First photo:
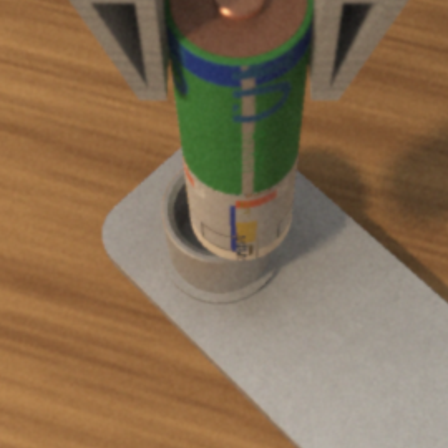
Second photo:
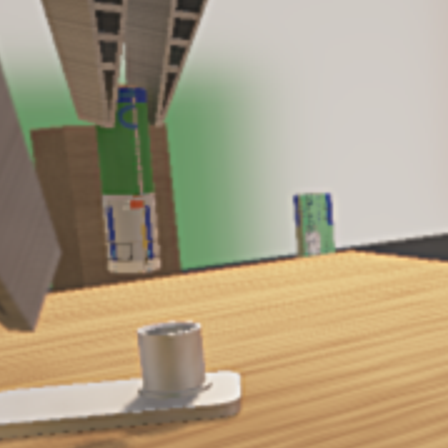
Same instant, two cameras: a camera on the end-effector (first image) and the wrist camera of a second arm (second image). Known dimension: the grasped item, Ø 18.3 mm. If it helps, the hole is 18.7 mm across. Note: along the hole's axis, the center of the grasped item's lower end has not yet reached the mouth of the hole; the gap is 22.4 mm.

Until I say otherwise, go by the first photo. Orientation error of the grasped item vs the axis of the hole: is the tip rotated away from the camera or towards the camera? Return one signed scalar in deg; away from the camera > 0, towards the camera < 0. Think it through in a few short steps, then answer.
If it were straight, the grasped item would be seen about 21° from end-on
It's seen about 23° from end-on
Its upper end leans 23 - 21 = 2° away from the camera, so its tip points towards the camera
Answer: -2
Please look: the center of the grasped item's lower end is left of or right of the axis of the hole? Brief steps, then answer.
Tip at (241, 213), hole at (218, 207)
Gap along the axis ≈ 22.4 mm
Pushed straight in, it lands at (240, 253)
Its miss has a component of 21.1 px right
Scale that way ≈ 4.89 px/mm
Offset = 21.1 / 4.89 = 4.3 mm
Answer: Right
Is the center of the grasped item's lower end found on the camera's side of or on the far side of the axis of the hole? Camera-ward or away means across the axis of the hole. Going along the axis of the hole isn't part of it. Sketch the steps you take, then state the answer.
The first photo: tip at (241, 213), hole at (218, 207)
The second photo: tip at (135, 269), hole at (168, 327)
Let g be the gap along the axis, d the offset away from the first photo's camera, and s the offset to the right in the first photo
s ≈ 4.3 mm
In the first photo it looks -1.3 mm out along the axis: 0.37 g + 0.93 d - 0.03 s = -1.3
In the second photo it looks 22.9 mm out along the axis: 0.98 g - 0.14 d - 0.13 s = 22.9
Solving: g = 22.5 mm, d = -10.2 mm
Answer: Camera's side
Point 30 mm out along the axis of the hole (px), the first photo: (215, 145)
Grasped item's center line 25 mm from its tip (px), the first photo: (240, 150)
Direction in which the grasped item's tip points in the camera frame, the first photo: [0.01, 0.47, 0.88]
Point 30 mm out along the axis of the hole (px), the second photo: (160, 248)
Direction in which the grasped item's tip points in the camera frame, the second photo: [0.01, 0.96, 0.26]
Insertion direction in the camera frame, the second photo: [0.04, 0.97, 0.25]
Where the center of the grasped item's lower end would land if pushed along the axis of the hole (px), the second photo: (141, 328)
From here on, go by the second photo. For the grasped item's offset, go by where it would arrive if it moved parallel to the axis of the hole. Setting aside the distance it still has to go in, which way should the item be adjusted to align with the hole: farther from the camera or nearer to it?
Nearer
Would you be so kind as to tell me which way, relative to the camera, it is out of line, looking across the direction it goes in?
Away from the camera
